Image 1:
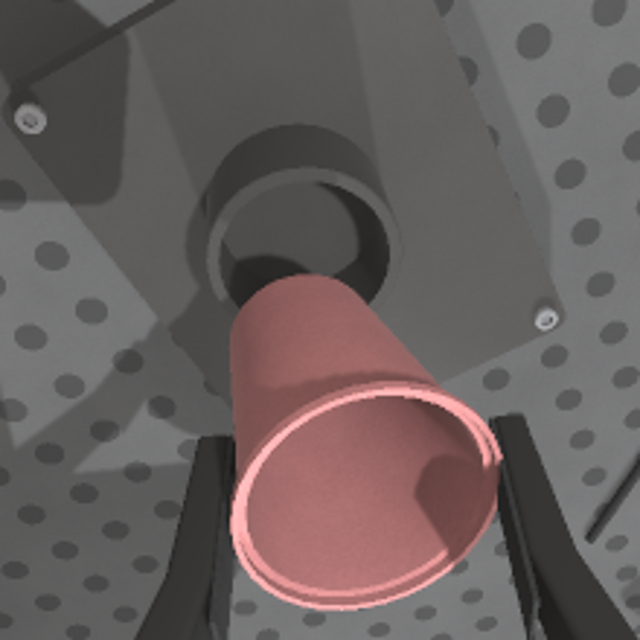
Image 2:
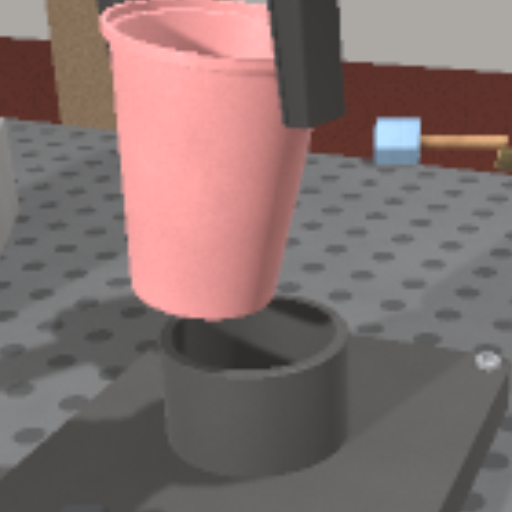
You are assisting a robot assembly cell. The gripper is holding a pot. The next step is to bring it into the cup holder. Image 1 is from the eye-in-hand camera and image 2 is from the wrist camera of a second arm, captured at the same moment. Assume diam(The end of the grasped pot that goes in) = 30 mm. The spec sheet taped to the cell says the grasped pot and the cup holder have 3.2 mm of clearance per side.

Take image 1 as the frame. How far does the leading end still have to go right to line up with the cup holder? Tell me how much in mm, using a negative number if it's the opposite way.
3.3

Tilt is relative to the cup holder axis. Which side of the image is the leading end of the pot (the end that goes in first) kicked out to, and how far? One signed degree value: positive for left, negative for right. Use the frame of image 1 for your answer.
8°

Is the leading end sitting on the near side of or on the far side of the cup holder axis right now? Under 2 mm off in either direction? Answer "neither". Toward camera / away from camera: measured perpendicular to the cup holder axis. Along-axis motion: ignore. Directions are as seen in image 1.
far side

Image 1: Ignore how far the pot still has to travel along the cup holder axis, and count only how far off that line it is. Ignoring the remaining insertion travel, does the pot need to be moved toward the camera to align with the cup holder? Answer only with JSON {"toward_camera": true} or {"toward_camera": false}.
{"toward_camera": true}

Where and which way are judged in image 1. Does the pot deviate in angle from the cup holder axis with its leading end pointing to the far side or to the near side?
far side

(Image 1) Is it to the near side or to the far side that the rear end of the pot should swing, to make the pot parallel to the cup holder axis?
far side

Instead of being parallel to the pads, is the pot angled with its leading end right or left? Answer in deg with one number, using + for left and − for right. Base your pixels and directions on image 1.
13
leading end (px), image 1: (301, 340)
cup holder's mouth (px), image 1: (305, 261)
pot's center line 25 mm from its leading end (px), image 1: (329, 407)
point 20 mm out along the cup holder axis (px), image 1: (313, 311)
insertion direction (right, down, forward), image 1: [-0.12, -0.57, 0.81]
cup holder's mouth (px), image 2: (253, 331)
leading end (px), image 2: (203, 284)
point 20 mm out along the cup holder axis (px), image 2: (248, 246)
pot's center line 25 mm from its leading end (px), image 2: (211, 171)
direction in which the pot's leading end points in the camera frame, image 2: [-0.10, 0.85, 0.51]
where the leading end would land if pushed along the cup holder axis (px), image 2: (208, 343)
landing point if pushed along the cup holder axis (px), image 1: (296, 304)

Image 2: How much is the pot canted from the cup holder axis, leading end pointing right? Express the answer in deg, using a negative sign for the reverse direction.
-8

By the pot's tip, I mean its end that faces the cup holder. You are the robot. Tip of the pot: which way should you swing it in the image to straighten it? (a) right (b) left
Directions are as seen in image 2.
a
